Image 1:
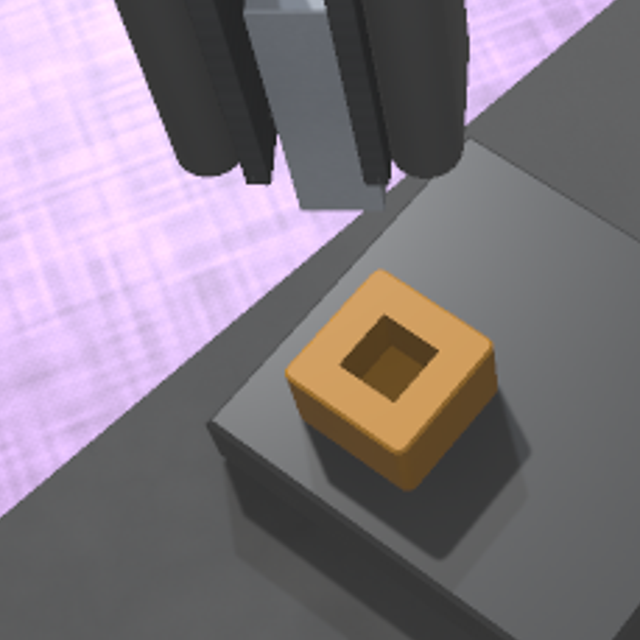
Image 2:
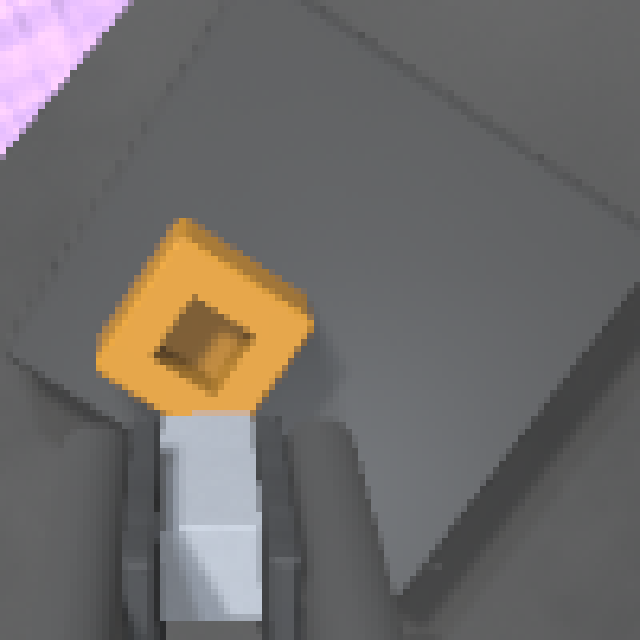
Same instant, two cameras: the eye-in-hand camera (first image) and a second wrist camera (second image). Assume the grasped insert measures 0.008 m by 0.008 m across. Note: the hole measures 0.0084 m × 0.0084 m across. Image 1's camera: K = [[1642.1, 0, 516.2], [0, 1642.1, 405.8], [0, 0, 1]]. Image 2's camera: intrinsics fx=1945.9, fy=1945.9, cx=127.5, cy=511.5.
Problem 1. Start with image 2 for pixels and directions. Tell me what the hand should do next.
Roll the grasped insert 35° clockwise, as seen from its rear end. Then guide it straight in.
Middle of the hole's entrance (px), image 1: [388, 357]
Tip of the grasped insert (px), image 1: [346, 176]
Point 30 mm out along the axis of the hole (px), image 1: [355, 218]
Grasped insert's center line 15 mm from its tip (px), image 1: [323, 79]
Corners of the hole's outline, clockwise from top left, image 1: [383, 313], [439, 350], [394, 403], [338, 365]
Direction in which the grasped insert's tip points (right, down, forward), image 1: [0.04, 0.44, 0.90]
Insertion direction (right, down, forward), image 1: [0.04, 0.44, 0.90]
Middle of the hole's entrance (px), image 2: [203, 346]
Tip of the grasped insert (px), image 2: [207, 455]
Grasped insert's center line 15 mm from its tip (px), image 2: [209, 512]
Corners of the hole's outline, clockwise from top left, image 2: [193, 295], [256, 336], [214, 397], [151, 357]
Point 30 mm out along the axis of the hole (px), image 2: [206, 431]
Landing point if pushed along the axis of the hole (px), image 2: [204, 345]
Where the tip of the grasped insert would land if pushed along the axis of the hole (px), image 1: [389, 357]
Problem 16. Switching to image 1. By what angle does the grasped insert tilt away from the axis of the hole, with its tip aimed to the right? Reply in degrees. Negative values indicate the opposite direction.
0
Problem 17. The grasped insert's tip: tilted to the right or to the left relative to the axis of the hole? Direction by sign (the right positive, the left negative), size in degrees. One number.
0
